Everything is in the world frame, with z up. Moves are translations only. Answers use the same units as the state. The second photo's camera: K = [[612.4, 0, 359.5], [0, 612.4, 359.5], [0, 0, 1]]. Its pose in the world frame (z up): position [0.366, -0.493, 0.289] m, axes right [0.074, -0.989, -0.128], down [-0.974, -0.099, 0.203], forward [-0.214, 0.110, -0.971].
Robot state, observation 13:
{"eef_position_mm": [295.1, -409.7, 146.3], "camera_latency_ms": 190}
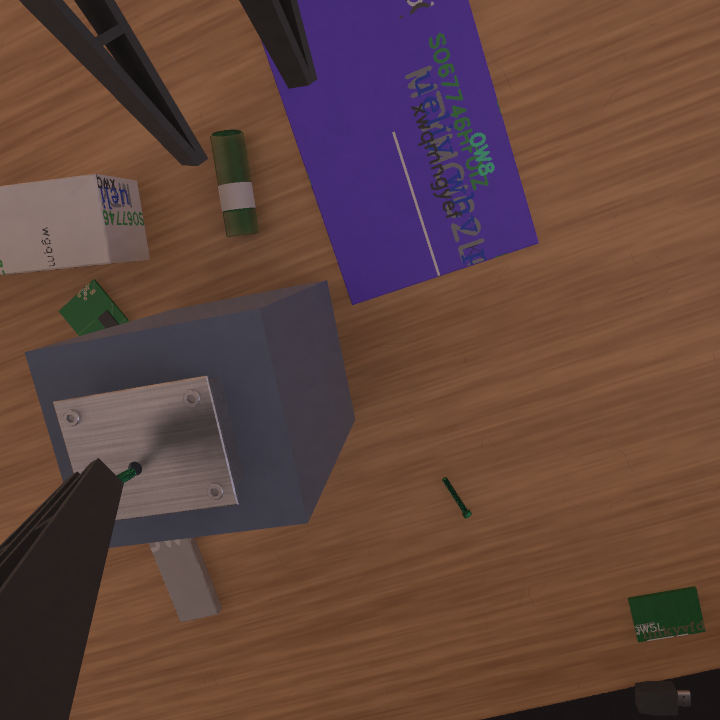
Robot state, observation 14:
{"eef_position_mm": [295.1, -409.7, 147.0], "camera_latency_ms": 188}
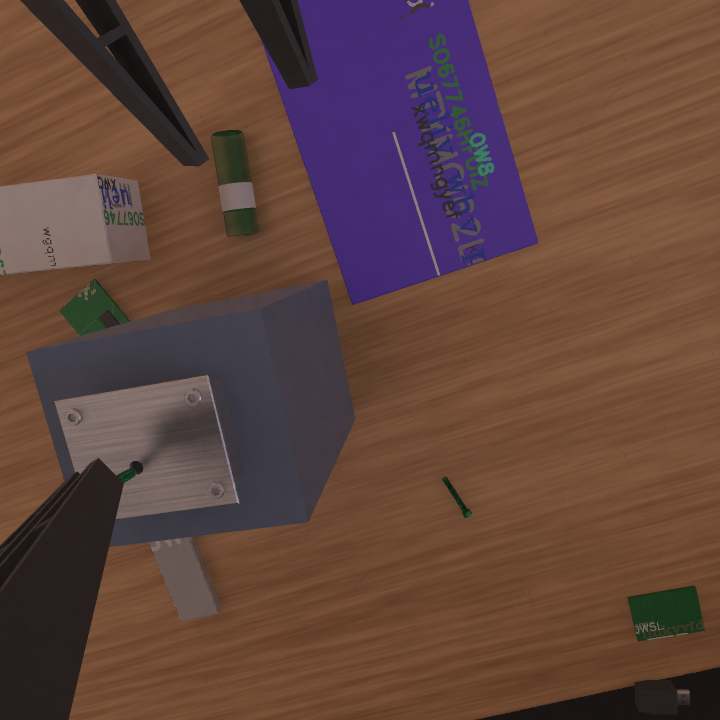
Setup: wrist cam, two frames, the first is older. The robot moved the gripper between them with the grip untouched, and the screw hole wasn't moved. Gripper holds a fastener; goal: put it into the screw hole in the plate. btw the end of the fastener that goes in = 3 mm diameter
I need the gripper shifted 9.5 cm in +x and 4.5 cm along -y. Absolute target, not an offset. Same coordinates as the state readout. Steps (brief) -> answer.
Now at [295.1, -409.7, 147.0]
Move by [95.0, -45.0, 0.0]
x: 295.1 + 95.0 = 390.1
y: -409.7 - 45.0 = -454.7
z: 147.0 + 0.0 = 147.0
=> [390.1, -454.7, 147.0]
